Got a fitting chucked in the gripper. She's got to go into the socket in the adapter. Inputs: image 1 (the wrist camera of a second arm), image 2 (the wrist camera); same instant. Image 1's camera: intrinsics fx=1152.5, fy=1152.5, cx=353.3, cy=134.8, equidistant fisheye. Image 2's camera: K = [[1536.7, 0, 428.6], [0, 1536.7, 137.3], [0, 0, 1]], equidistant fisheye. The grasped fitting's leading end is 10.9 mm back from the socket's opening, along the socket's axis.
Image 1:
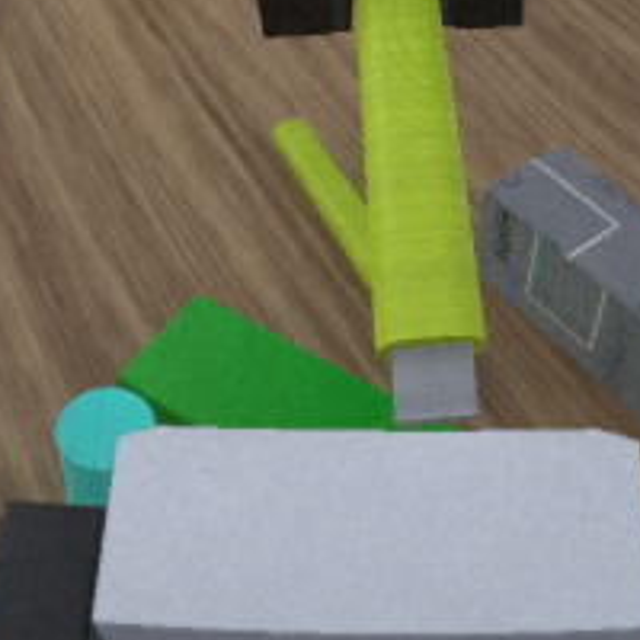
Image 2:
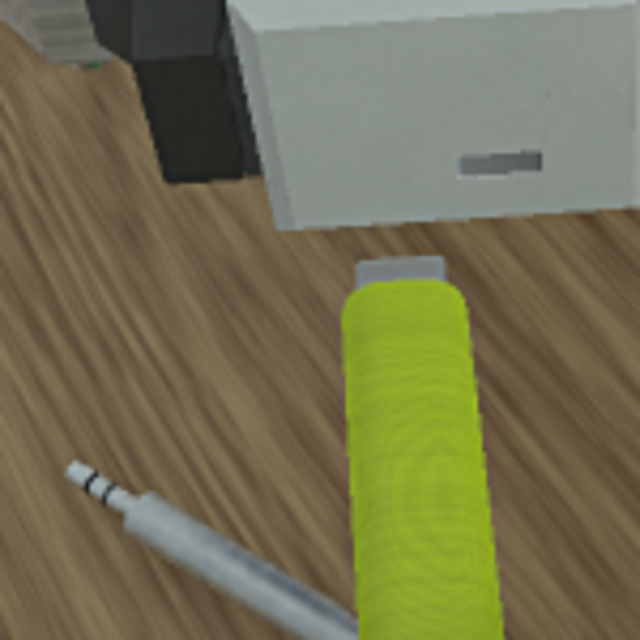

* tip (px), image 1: [437, 421]
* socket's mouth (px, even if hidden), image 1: [334, 528]
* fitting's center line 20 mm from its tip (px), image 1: [419, 220]
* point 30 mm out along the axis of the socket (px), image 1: [344, 247]
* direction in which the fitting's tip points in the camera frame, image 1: [0.06, 0.86, -0.51]
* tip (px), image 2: [400, 268]
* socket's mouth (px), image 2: [499, 165]
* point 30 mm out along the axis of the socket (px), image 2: [513, 439]
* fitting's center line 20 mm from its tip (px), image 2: [413, 419]
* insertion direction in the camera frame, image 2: [0.00, -0.67, 0.74]
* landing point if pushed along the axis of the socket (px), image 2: [401, 178]
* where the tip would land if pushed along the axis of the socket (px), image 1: [440, 533]
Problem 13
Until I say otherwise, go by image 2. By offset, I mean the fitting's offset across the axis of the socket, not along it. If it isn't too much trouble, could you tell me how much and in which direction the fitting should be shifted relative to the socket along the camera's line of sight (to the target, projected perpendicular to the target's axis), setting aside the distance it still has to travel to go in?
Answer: 1 mm toward the camera
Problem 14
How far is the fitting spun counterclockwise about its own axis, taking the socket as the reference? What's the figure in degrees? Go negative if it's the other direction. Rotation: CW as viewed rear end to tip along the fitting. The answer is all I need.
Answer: -4
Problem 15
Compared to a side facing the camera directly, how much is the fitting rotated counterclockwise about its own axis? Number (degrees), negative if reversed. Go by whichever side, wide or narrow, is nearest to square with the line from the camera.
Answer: -1
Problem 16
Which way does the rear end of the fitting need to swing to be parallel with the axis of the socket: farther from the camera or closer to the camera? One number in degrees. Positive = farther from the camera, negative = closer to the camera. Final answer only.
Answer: 13
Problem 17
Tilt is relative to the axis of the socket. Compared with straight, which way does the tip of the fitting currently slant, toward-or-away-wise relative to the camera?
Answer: Away from the camera
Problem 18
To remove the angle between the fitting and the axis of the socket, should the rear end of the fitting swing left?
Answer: yes
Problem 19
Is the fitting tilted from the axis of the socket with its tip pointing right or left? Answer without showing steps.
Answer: left
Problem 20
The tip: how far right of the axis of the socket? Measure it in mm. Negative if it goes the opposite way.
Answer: -9
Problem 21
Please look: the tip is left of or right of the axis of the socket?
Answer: left
